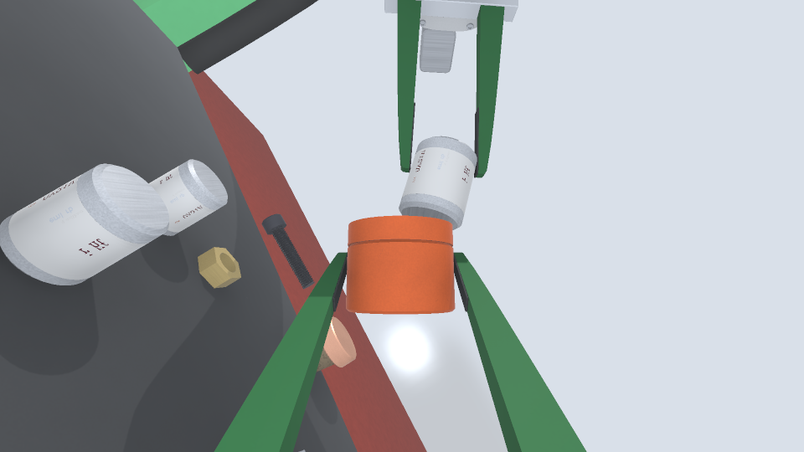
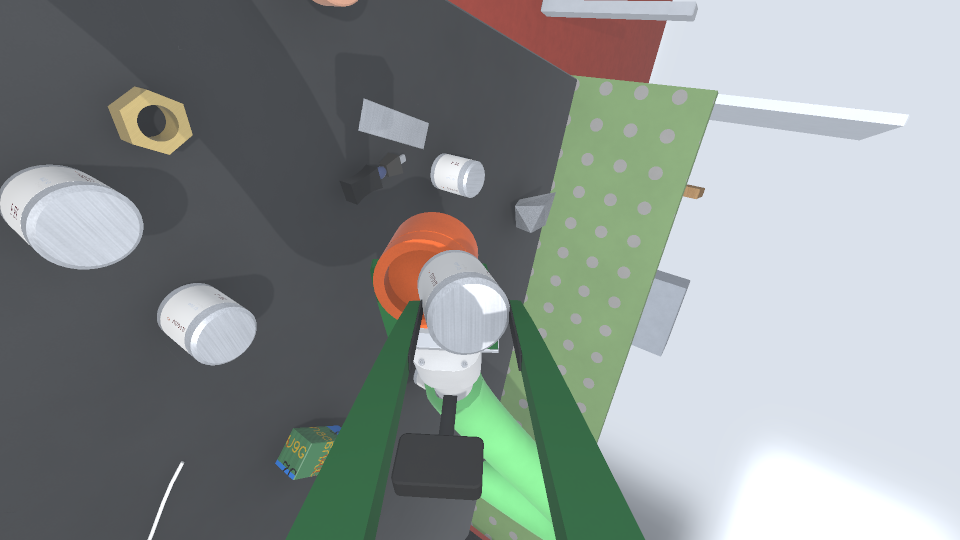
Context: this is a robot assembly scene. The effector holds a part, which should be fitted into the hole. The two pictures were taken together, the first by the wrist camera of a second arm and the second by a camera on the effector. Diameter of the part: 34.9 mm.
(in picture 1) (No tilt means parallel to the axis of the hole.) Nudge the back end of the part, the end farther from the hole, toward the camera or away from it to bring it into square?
Toward the camera
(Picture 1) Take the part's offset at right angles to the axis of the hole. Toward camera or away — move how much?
6.7 mm toward the camera.
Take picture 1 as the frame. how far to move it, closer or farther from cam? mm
closer, 6.7 mm
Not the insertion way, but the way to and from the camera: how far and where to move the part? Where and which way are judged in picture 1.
6.7 mm closer to the camera
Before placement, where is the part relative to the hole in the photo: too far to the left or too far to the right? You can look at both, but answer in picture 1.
It's too far to the right.
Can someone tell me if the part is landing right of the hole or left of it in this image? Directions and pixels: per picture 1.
It's landing right of it.
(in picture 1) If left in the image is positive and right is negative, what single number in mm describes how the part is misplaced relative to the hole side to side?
-15.0 mm
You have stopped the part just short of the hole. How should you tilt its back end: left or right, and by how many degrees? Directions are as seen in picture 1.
Left, 16°
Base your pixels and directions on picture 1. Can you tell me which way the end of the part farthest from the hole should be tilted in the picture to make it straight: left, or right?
Left
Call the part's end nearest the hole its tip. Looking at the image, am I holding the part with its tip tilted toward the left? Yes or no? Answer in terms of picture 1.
Yes
